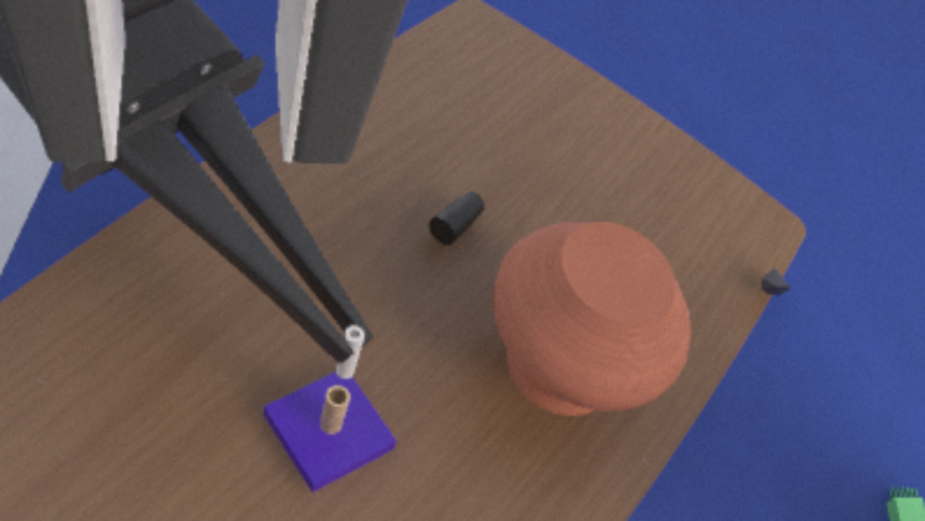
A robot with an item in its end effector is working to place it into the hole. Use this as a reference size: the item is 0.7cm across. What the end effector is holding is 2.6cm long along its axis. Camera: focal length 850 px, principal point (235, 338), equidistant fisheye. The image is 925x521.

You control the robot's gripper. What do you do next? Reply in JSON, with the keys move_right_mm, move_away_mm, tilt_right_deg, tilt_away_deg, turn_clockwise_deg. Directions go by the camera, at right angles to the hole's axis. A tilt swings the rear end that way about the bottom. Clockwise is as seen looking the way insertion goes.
{"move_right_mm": 0.0, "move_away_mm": 0.0, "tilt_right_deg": 0, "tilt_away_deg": 0, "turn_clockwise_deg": 0}
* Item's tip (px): (345, 370)
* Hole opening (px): (338, 396)
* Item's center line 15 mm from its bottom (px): (350, 350)
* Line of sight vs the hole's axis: 29°
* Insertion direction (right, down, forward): [-0.02, 0.53, 0.85]
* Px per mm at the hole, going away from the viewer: 2.1
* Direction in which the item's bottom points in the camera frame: [-0.02, 0.53, 0.85]
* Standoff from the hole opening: 20.7 mm
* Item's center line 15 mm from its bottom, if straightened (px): (350, 350)
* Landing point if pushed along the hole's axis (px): (338, 396)
